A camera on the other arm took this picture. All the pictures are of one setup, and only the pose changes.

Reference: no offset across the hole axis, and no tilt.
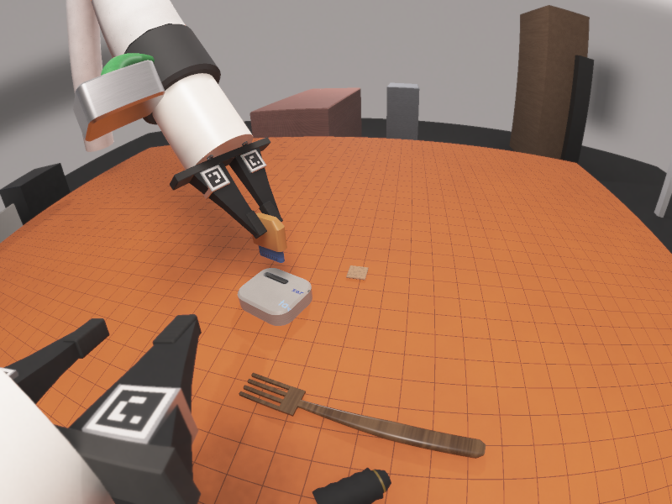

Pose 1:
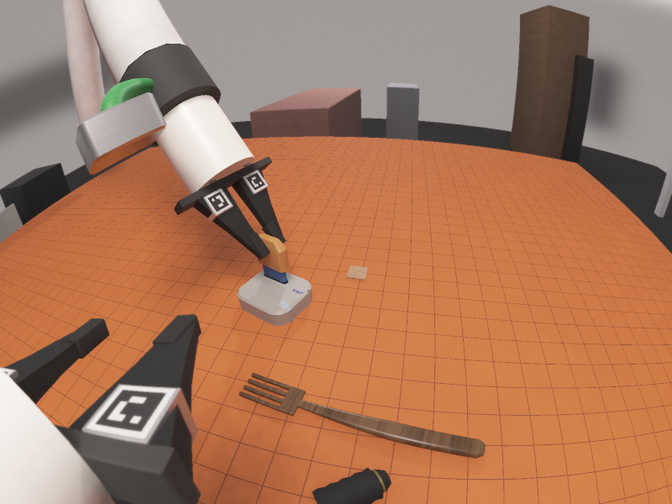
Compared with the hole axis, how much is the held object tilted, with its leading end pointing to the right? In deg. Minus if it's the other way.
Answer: 0
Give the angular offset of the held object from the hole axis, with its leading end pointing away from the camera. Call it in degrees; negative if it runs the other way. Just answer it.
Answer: 0
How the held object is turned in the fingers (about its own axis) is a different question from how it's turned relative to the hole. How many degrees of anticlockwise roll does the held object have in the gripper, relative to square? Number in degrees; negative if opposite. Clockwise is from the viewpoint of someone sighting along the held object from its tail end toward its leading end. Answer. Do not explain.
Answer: -4
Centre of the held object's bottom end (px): (275, 276)
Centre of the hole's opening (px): (275, 277)
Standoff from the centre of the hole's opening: 3.2 mm

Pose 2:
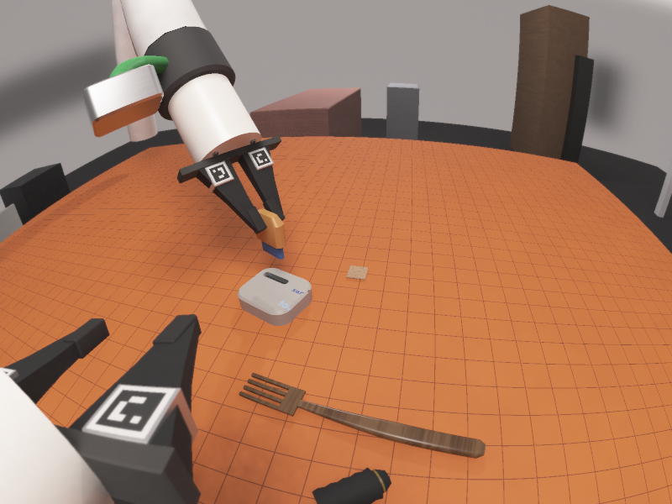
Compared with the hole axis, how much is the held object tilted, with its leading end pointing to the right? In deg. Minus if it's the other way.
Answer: 0
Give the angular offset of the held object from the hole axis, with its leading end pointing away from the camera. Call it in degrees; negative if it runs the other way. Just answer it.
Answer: 0
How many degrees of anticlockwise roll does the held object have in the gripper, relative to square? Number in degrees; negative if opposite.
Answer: 0
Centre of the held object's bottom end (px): (273, 253)
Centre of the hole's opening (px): (275, 277)
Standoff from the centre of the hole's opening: 19.7 mm

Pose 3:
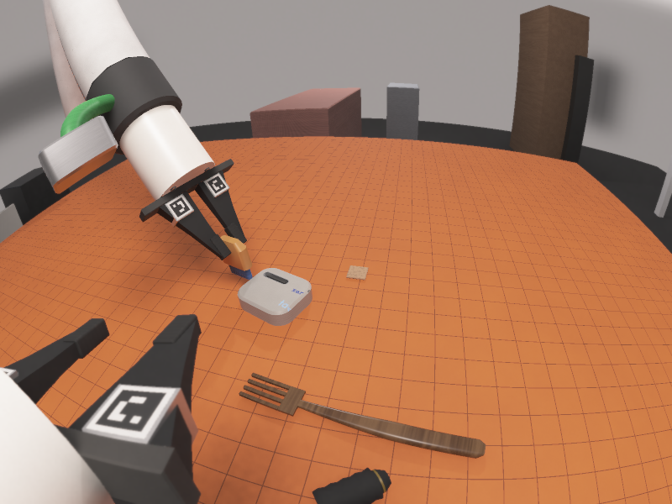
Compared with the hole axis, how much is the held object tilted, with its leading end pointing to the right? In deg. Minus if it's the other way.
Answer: 6
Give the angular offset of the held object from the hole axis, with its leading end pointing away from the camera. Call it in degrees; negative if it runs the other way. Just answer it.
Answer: 1
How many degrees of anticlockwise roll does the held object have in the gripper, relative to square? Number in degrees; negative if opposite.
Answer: 0
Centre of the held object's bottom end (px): (241, 274)
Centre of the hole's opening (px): (275, 277)
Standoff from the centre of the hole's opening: 1.7 mm

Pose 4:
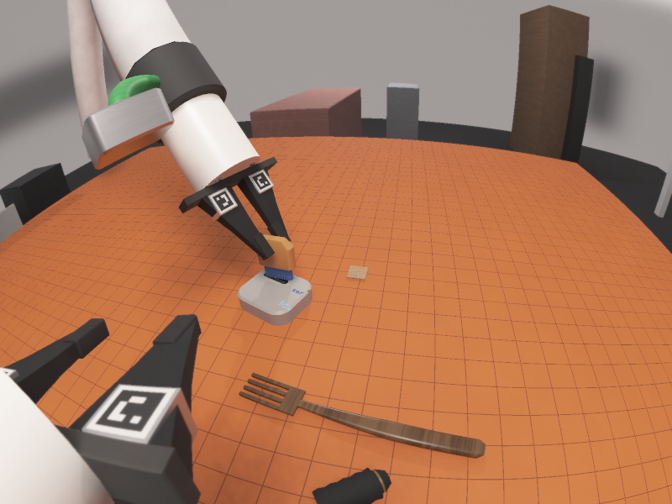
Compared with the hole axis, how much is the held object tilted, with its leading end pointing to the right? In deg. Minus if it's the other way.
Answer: 0
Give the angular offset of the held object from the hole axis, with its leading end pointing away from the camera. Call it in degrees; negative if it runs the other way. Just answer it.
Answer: 0
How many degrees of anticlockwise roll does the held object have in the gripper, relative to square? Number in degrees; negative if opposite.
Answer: 13
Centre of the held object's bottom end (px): (279, 276)
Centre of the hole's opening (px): (275, 277)
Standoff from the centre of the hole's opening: 3.5 mm
